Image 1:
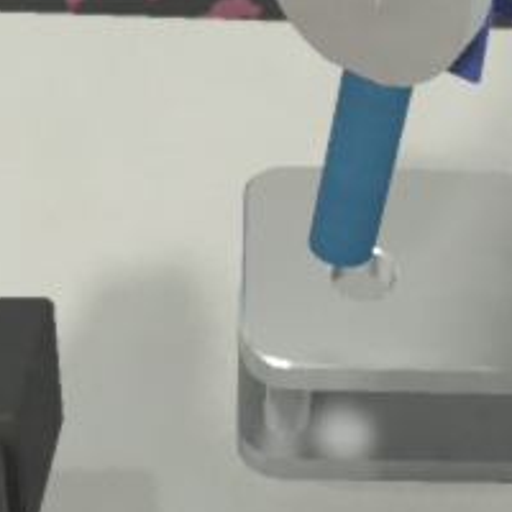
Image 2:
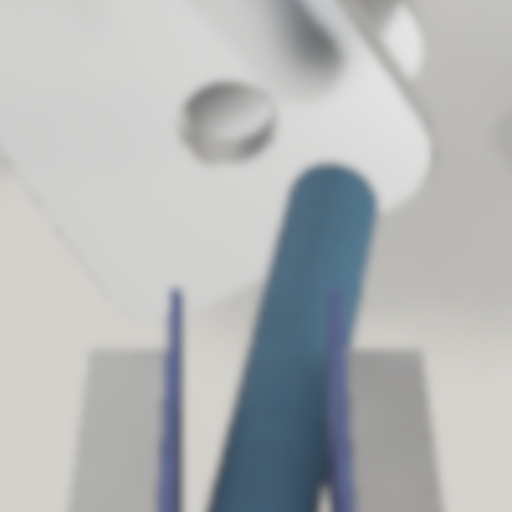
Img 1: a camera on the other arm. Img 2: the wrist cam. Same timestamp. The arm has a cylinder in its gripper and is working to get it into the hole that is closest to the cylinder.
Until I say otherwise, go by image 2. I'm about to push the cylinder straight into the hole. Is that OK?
No. Swing the cylinder's rear end 8.5 degrees right, pivoting on its tip. Shift the cylinder 8 mm left. Then slide it straight in.
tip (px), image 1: (341, 245)
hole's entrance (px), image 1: (363, 273)
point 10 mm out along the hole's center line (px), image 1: (372, 209)
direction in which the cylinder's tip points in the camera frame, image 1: [-0.15, 0.70, 0.70]
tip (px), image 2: (332, 202)
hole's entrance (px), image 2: (228, 124)
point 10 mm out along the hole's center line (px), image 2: (226, 195)
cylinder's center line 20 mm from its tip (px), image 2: (295, 366)
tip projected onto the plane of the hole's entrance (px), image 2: (328, 118)
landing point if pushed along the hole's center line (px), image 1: (332, 320)
